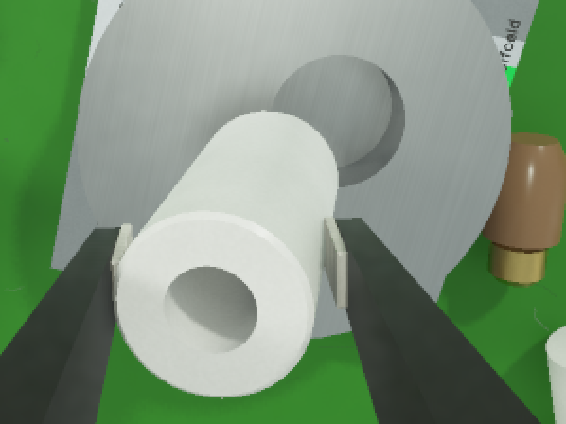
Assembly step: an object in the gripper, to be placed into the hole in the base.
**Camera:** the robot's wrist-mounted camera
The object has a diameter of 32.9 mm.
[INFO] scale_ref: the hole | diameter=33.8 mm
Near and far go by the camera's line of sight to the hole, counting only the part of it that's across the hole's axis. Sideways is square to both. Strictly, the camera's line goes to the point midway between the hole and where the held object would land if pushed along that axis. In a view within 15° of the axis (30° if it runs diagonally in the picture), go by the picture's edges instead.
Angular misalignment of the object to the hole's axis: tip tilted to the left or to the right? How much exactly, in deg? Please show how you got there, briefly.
Tip at (268, 178)
50 mm back along its center line: (232, 259)
If it were straight, that would be at (284, 260)
The difference has a component of 48.4 px to the left
At about 5.47 px/mm, that's 48.4 / 5.47 = 8.8 mm
Its back end leans asin(8.8 / 50) = 10° that way, so its tip points to the right
Answer: 10° right
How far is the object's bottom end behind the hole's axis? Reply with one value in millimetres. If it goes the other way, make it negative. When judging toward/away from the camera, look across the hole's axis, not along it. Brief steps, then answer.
Tip at (268, 178), hole at (337, 122)
Gap along the axis ≈ 13.5 mm
Pushed straight in, it lands at (265, 163)
Its miss has a component of 12.1 px away from the viewer
Scale that way ≈ 3.84 px/mm
Offset = 12.1 / 3.84 = 3.2 mm
Answer: 3.2
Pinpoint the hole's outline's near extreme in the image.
(314, 59)
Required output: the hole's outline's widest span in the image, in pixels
137
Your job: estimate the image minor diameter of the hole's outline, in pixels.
130
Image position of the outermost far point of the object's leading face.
(291, 240)
